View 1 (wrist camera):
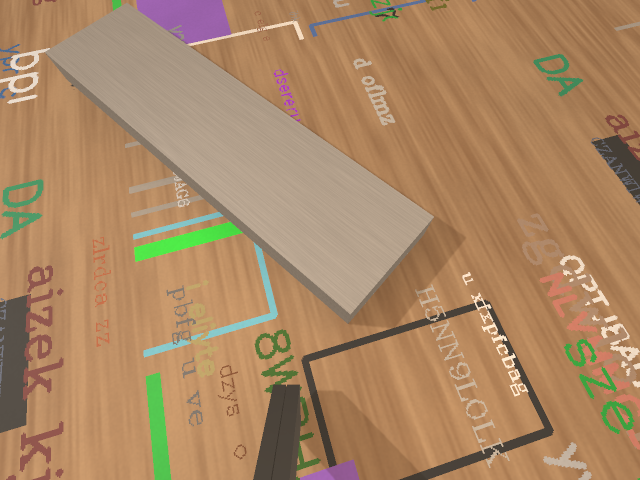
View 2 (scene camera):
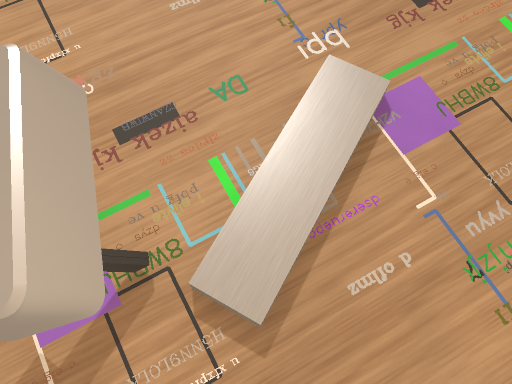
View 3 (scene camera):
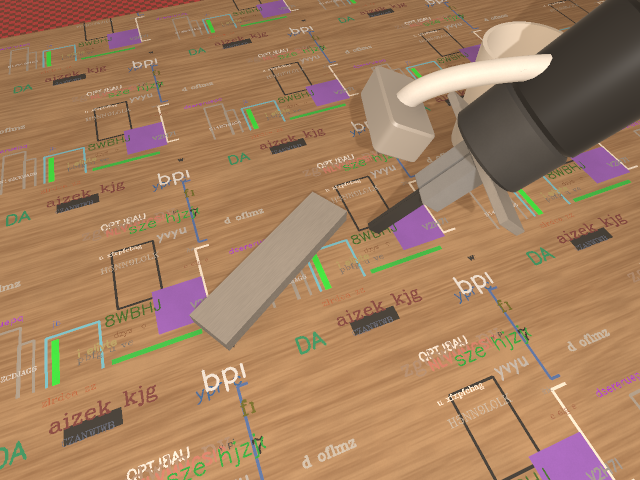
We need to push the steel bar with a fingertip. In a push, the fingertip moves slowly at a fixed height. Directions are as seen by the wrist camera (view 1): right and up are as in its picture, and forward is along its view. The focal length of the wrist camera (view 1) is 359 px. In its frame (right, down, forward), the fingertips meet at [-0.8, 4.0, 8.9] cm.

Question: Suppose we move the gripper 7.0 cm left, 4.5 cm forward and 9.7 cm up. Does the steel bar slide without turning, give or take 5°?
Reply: No

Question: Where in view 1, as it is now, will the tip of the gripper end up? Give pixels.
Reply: [111, 88]

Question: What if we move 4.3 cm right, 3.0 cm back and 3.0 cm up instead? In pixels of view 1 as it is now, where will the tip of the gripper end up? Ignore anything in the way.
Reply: [534, 302]
